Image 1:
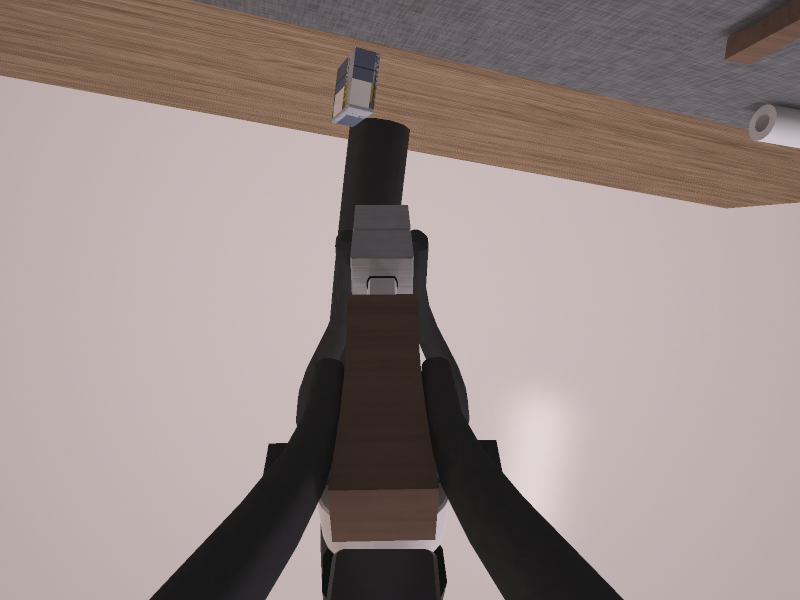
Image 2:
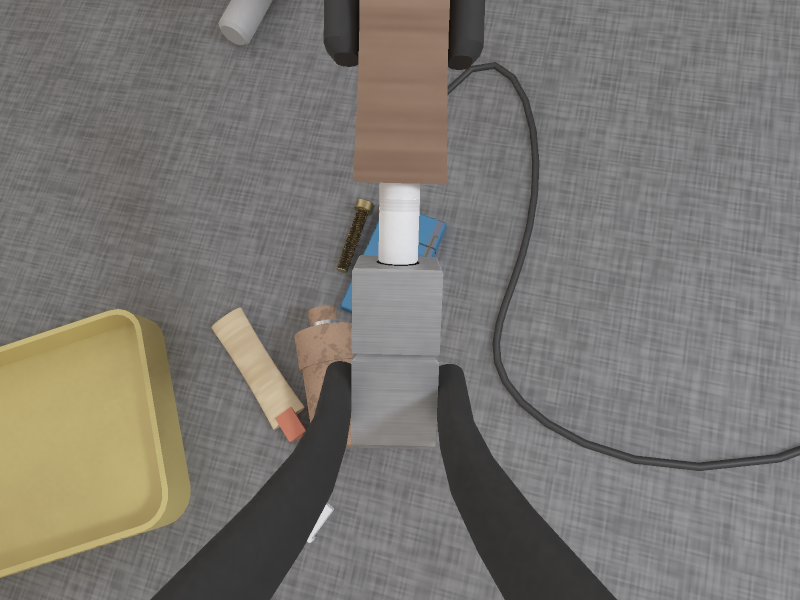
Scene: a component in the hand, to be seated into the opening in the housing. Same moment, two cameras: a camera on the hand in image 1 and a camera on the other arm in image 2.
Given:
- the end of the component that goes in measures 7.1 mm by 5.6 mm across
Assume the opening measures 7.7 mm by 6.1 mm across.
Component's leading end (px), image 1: (382, 284)
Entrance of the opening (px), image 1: (382, 284)
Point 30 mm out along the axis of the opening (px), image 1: (382, 360)
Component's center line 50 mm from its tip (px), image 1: (383, 435)
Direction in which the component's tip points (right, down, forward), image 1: [-0.03, -0.54, 0.84]
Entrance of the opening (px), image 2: (398, 262)
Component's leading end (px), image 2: (398, 261)
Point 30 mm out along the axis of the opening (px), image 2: (402, 86)
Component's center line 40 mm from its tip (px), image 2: (404, 20)
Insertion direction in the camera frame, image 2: [-0.03, 0.97, 0.23]
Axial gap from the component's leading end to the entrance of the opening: 0 mm
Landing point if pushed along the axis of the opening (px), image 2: (398, 262)
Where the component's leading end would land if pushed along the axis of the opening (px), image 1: (382, 284)
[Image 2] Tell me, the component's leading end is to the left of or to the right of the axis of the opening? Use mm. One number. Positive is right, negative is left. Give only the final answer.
0
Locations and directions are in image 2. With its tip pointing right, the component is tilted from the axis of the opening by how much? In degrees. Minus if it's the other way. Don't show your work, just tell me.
0
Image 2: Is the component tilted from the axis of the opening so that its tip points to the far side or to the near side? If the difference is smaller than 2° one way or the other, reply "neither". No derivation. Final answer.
neither
